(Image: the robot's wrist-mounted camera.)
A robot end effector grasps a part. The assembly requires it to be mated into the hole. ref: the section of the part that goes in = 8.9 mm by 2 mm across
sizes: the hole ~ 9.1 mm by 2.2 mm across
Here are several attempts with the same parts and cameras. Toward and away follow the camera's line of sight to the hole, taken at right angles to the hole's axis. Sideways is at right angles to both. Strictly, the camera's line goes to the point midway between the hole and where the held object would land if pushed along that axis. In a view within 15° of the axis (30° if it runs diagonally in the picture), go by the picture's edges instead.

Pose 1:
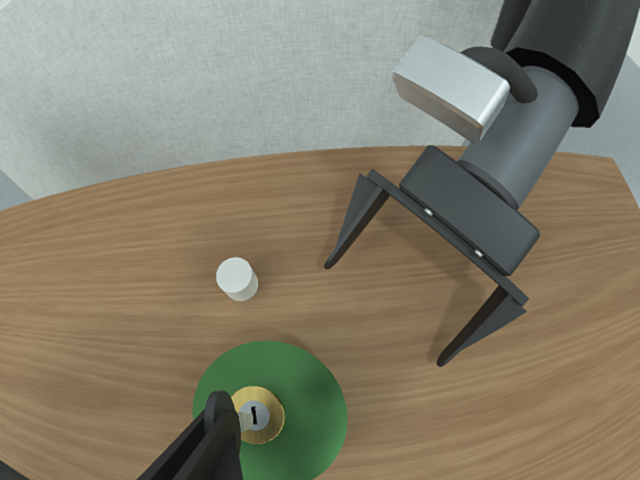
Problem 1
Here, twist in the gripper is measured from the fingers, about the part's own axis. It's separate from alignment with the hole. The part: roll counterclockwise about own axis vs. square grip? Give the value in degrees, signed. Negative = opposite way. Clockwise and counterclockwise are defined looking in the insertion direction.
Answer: 6
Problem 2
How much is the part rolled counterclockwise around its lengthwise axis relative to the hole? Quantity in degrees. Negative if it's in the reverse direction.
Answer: 0
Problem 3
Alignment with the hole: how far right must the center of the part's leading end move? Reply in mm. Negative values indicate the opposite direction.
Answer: 0.0
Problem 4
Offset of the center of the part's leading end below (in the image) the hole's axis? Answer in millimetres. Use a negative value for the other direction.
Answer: 0.0
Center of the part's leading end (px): (250, 416)
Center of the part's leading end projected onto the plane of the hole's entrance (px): (254, 415)

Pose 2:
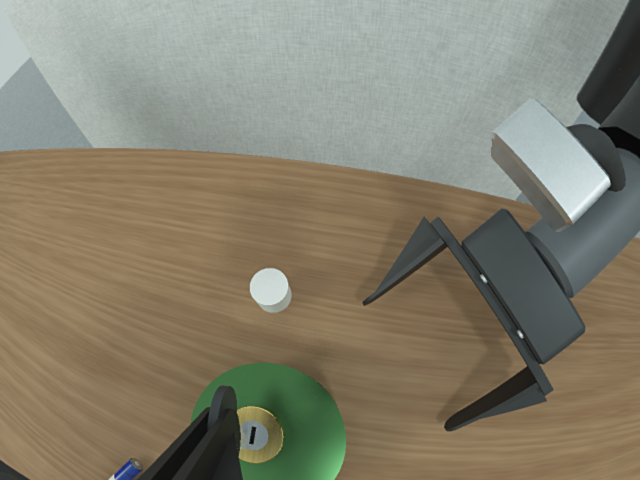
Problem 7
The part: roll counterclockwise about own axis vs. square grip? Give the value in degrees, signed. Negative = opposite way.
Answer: -3
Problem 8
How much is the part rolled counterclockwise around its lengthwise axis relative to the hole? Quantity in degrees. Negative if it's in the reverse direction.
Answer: 7
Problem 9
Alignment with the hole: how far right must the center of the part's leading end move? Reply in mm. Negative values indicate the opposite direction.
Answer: 1.7
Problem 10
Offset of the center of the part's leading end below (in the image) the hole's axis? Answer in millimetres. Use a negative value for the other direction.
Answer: 1.4
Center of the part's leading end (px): (244, 440)
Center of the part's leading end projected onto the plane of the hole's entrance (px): (249, 438)

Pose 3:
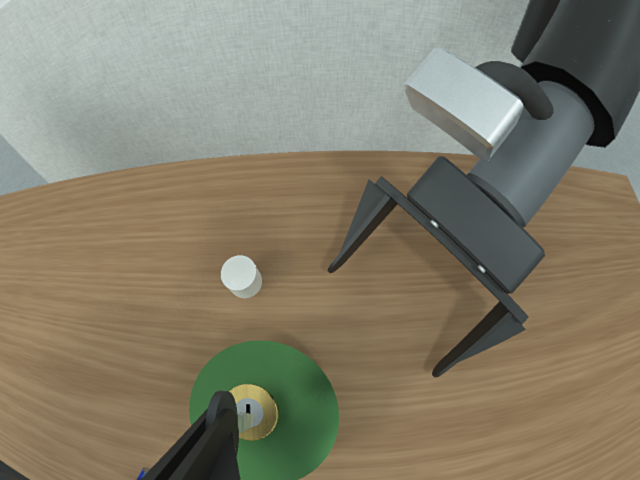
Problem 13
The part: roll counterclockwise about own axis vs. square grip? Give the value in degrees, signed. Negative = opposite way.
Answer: 0
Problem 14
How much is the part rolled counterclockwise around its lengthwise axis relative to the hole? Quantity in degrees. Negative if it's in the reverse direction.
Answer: -2
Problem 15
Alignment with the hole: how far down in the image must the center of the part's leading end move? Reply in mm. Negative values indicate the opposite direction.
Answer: -2.3
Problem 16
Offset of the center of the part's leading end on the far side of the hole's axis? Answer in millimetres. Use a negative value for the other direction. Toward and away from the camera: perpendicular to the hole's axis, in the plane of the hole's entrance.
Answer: -3.3
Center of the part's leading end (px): (251, 416)
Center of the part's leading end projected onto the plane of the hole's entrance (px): (256, 414)
